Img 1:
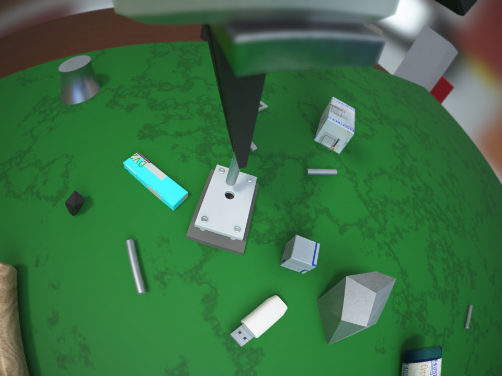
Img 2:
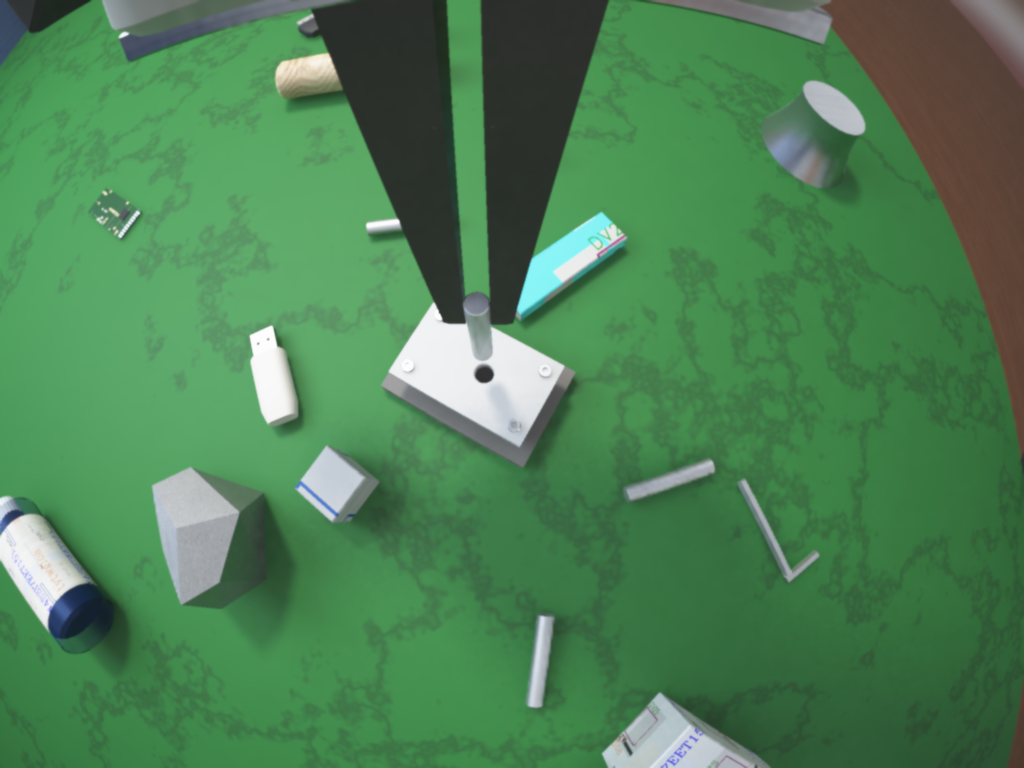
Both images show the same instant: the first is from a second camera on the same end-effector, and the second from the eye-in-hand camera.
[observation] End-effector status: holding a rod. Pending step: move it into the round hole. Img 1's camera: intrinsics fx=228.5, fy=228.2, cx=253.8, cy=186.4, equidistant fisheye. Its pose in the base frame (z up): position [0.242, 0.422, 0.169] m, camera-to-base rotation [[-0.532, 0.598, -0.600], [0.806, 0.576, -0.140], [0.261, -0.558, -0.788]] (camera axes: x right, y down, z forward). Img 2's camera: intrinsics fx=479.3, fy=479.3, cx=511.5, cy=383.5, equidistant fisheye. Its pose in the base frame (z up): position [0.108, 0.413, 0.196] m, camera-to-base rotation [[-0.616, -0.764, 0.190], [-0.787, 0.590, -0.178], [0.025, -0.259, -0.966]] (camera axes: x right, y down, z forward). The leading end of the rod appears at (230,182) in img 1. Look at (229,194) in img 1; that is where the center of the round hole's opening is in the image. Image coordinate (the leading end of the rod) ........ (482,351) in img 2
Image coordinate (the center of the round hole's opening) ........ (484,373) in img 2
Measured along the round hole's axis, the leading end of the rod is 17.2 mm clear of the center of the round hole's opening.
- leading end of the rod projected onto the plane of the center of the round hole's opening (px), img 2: (484,366)
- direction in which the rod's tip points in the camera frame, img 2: [-0.01, 0.26, 0.97]
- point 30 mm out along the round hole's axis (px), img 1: (237,170)
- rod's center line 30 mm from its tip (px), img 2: (478,317)
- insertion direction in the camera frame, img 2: [-0.02, 0.26, 0.97]
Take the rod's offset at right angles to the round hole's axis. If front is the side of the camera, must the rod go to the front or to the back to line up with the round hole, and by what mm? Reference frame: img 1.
To the back, 1.4 mm.
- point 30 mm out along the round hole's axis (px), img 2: (481,346)
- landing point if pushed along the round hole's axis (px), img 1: (226,195)
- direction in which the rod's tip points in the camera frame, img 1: [-0.26, 0.55, 0.79]
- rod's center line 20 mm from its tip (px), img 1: (236,163)
